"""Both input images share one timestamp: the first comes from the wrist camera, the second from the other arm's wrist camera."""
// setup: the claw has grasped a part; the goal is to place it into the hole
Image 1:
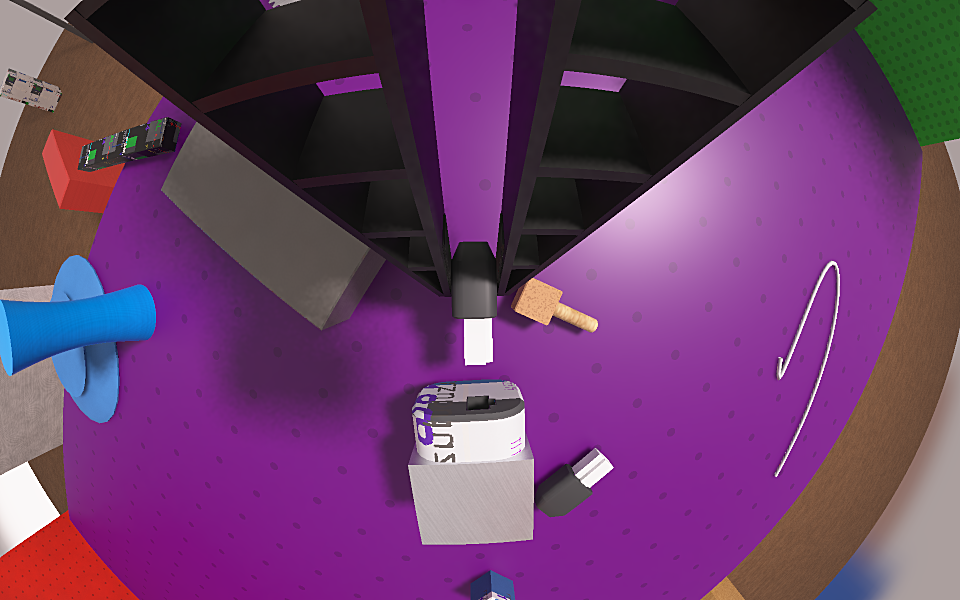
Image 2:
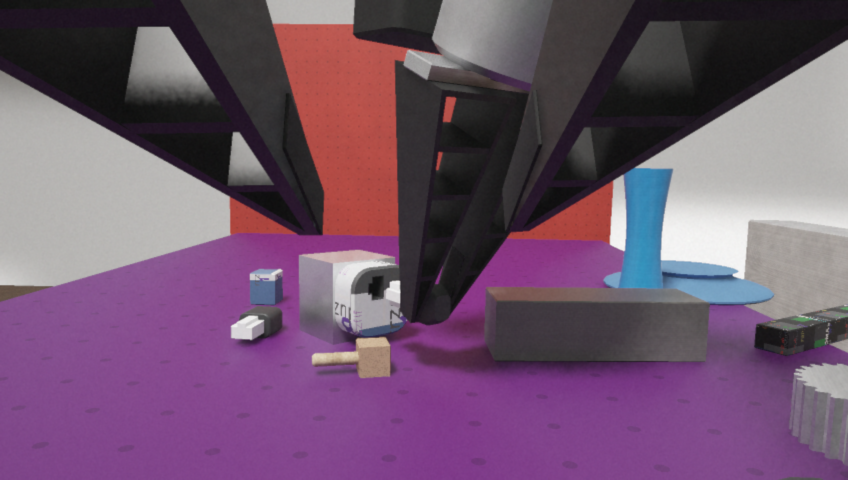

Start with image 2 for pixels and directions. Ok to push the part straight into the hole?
Yes. It's lined up and straight, so slide it straight in.
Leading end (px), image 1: [475, 360]
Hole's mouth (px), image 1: [478, 402]
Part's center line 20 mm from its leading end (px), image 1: [474, 300]
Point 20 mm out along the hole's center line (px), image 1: [474, 345]
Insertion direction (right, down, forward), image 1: [0.06, 0.99, 0.09]
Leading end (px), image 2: [394, 292]
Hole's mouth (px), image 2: [377, 287]
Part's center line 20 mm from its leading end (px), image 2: [418, 300]
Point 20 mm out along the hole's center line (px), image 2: [401, 294]
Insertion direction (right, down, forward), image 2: [-0.64, -0.10, 0.76]
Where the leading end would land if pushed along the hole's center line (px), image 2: [377, 287]
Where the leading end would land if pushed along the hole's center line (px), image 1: [477, 402]
